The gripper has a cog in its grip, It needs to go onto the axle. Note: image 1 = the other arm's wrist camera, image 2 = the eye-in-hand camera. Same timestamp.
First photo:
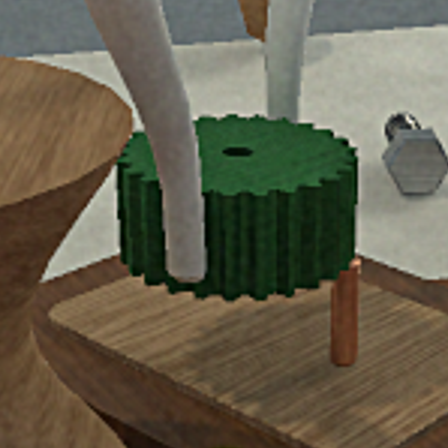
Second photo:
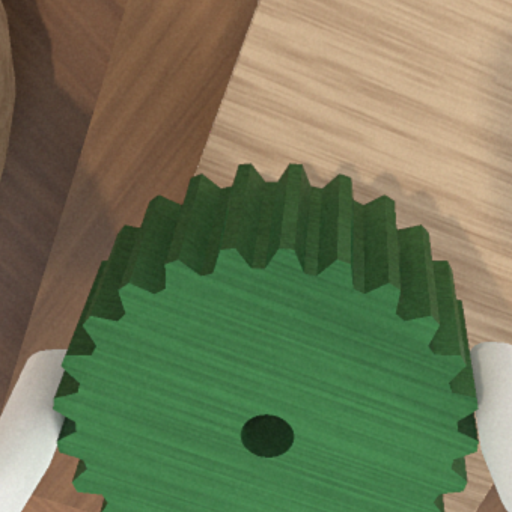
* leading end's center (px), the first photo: (238, 251)
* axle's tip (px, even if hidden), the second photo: (324, 465)
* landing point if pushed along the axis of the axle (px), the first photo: (238, 252)
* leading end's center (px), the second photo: (278, 335)
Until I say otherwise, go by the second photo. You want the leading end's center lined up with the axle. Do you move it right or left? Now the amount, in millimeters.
right, 7.3 mm
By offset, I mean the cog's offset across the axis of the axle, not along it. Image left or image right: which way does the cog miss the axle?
Image left
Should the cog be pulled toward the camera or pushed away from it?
pushed
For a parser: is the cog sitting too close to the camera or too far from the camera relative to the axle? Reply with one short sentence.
It is too close to the camera.
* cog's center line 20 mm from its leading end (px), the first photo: (238, 158)
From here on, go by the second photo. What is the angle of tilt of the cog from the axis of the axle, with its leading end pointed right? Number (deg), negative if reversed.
0.0
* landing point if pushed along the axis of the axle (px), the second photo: (278, 333)
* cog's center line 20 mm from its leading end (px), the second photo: (268, 428)
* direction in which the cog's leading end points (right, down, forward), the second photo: [0.00, -0.55, 0.84]
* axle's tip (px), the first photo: (346, 258)
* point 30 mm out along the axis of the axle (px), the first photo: (350, 118)
